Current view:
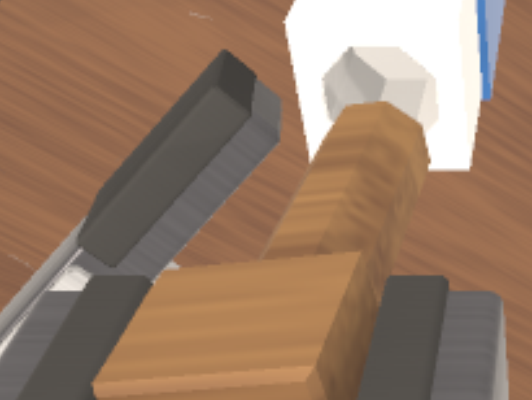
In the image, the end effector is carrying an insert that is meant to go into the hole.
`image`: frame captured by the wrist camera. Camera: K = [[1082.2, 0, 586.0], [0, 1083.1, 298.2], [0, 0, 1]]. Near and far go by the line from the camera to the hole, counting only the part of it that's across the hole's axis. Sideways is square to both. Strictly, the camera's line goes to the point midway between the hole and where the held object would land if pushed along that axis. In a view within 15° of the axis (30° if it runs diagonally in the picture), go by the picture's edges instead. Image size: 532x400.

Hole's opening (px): (381, 100)
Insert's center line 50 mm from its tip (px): (290, 345)
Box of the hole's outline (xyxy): [322, 48, 438, 148]
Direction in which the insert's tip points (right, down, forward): [0.05, -0.58, 0.82]
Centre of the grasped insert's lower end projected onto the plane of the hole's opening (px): (385, 125)
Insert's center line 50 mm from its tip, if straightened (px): (315, 366)
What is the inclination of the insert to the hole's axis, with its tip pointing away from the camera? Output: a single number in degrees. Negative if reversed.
2.2
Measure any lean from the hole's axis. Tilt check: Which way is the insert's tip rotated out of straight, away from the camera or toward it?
The tip is rotated 2.2° away from the camera.
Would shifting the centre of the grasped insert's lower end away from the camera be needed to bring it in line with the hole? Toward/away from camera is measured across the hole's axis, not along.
No
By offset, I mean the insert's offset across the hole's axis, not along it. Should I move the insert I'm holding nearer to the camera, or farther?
I should move it nearer.
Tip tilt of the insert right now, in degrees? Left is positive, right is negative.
-3.9°
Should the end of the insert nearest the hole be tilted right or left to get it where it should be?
left
